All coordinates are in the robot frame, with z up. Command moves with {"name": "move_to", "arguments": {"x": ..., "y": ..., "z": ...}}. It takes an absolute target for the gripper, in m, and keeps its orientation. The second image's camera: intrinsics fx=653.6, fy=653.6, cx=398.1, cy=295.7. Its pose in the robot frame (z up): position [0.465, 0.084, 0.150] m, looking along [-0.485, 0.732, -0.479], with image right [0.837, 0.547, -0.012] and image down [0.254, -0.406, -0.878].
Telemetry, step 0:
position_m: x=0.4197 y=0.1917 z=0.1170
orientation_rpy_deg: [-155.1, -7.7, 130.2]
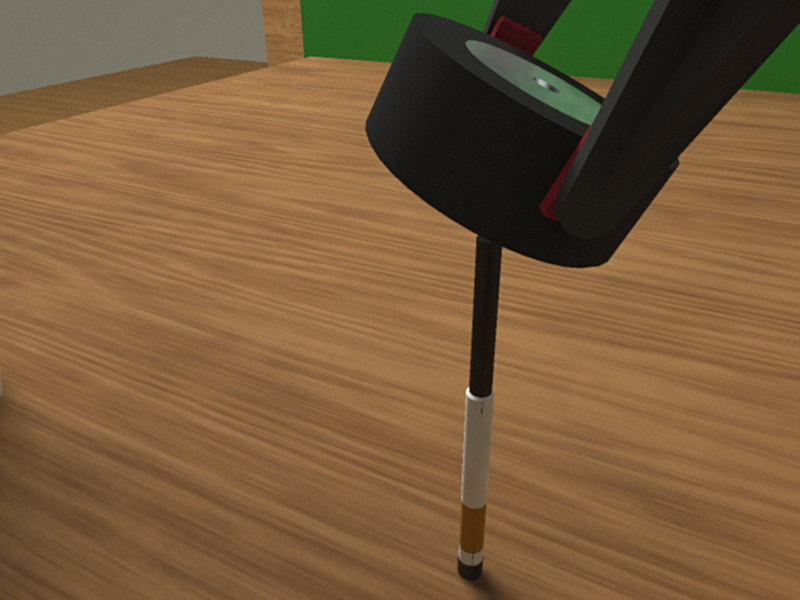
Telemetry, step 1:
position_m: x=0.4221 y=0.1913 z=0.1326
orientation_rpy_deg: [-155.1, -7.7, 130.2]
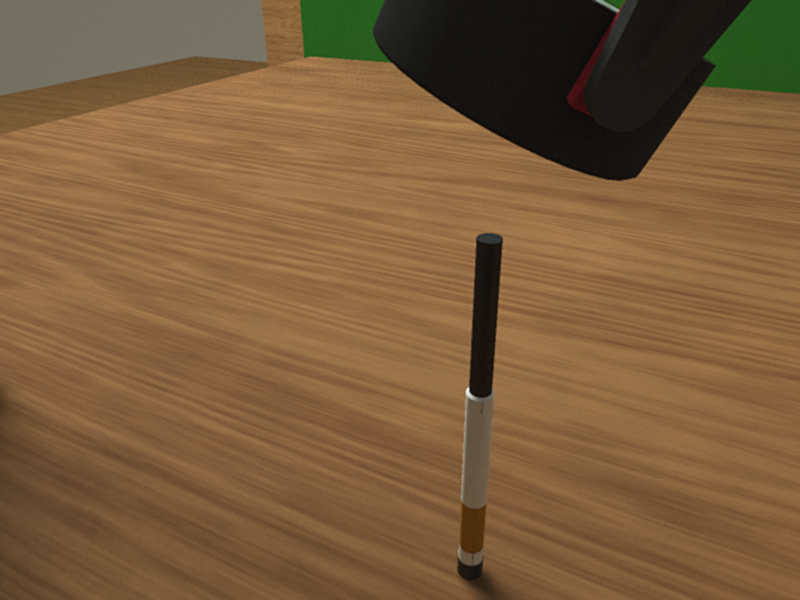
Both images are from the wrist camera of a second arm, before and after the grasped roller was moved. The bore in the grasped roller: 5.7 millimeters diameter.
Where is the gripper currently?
x=0.4221 y=0.1913 z=0.1326
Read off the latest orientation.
[-155.1, -7.7, 130.2]
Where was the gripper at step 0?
x=0.4197 y=0.1917 z=0.1170
